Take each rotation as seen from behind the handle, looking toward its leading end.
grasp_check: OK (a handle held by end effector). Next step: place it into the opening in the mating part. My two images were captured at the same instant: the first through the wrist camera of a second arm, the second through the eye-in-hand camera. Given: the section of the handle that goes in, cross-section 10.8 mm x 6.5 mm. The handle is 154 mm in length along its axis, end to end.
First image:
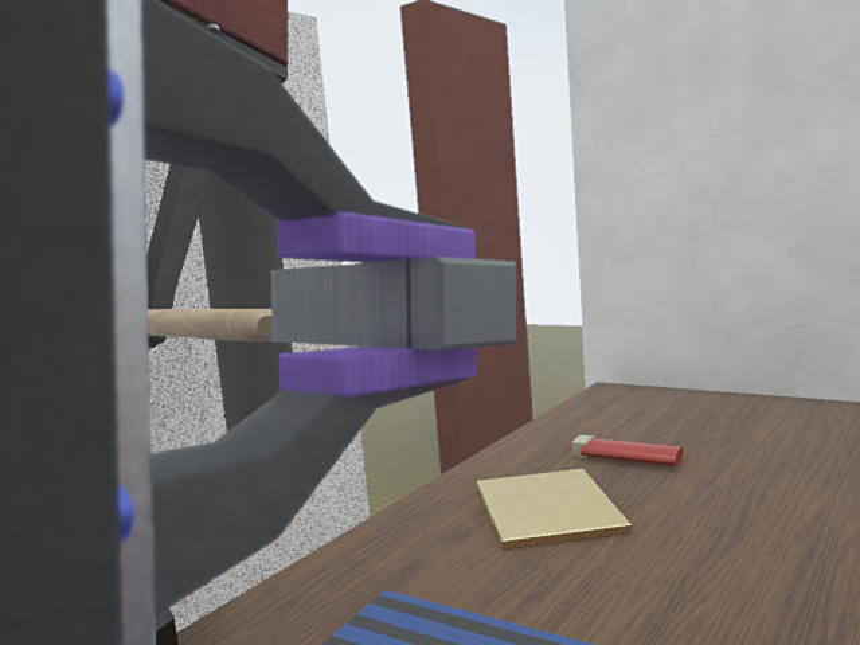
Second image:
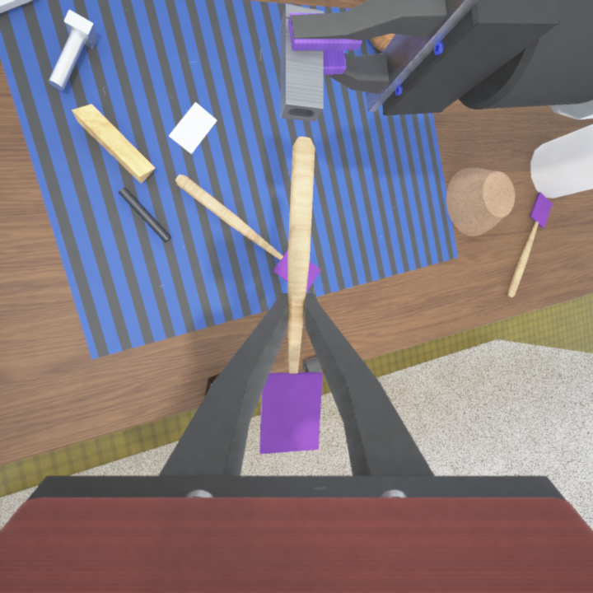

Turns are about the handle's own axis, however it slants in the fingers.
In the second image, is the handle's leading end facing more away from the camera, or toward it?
away

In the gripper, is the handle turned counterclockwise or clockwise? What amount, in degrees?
clockwise, 13°

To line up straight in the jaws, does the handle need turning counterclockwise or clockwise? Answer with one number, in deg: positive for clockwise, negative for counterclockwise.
-13
